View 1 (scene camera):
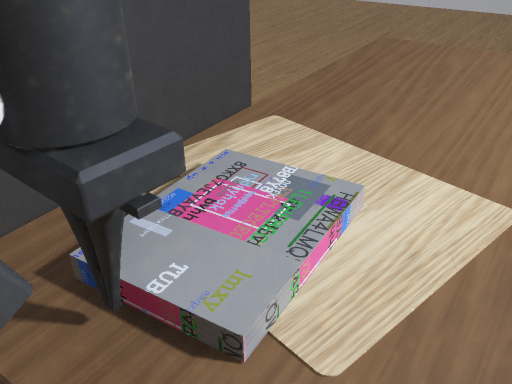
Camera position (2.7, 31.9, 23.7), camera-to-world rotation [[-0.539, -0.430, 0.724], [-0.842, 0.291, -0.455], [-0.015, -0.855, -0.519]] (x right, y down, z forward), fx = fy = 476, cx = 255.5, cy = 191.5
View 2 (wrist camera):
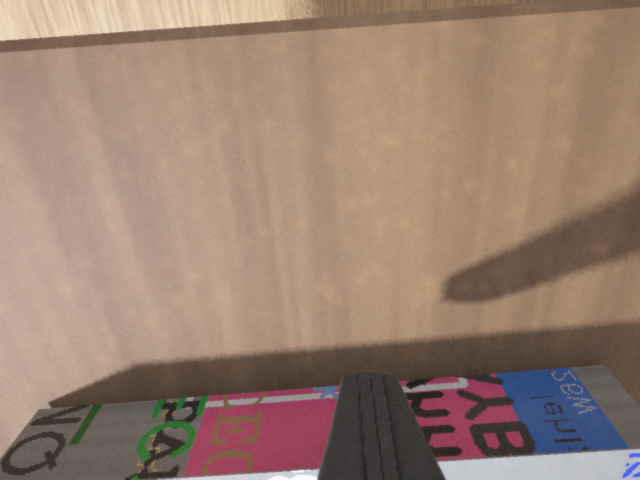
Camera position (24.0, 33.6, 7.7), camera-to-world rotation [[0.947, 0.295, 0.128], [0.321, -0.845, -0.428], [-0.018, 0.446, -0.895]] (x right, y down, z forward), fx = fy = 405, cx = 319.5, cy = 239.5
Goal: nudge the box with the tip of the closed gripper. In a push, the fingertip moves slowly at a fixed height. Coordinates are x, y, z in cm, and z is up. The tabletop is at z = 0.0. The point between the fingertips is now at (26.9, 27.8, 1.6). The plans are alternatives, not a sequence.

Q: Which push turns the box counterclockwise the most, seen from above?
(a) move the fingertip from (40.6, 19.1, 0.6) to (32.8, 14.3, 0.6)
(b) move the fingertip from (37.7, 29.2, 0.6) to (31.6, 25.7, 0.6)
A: (b)

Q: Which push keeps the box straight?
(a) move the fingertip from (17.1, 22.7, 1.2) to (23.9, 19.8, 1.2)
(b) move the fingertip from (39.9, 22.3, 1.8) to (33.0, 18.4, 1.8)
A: (b)

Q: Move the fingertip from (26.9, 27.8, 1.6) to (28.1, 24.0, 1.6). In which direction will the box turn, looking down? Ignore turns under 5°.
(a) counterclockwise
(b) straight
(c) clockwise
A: b

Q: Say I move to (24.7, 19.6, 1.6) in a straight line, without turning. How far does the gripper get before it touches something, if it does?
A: About 1.6 cm

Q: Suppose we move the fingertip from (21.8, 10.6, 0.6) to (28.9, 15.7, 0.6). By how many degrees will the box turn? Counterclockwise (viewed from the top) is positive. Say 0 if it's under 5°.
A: 0

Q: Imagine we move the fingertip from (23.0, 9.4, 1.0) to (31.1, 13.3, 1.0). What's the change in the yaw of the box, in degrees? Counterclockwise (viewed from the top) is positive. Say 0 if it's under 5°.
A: 21
